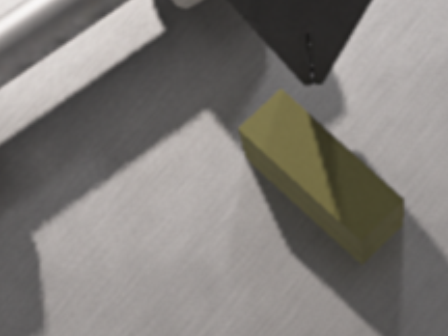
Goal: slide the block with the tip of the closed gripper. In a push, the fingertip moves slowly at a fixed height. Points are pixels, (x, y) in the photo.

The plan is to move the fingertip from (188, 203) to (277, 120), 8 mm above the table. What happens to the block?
It slides, and turns clockwise by about 35° (seen from above).
